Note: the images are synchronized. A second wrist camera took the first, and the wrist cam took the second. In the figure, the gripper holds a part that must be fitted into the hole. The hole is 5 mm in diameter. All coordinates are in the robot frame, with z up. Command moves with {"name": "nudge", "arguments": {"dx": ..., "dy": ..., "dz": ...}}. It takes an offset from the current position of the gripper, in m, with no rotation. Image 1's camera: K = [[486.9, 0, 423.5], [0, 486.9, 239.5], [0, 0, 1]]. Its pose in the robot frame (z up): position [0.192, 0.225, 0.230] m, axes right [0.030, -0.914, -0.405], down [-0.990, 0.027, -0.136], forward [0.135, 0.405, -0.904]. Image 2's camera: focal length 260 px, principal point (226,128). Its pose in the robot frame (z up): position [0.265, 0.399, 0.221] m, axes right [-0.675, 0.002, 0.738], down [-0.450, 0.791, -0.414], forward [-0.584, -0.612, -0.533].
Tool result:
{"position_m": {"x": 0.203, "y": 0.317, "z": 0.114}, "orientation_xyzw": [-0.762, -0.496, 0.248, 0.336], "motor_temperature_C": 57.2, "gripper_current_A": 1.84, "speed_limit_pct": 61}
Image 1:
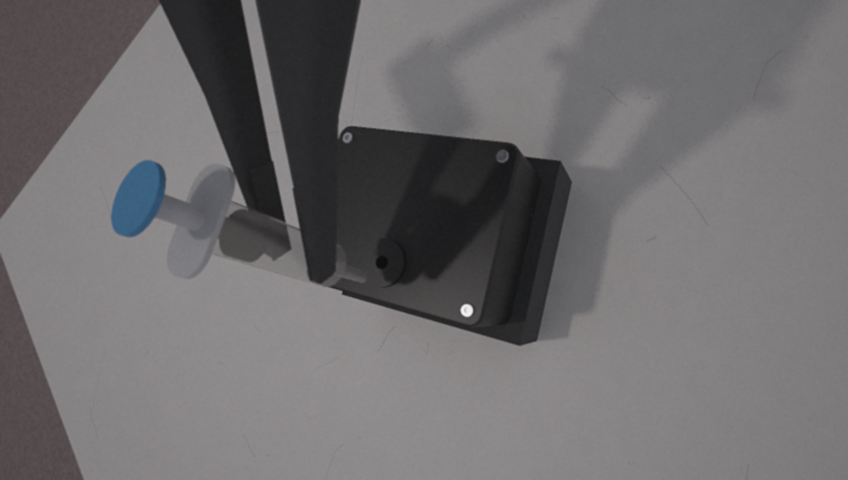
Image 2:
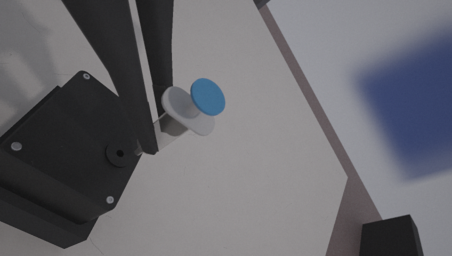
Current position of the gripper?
{"x": 0.203, "y": 0.317, "z": 0.114}
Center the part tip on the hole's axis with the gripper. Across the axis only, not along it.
{"name": "nudge", "arguments": {"dx": 0.006, "dy": -0.001, "dz": 0.000}}
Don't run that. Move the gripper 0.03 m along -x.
{"name": "nudge", "arguments": {"dx": -0.030, "dy": 0.000, "dz": 0.000}}
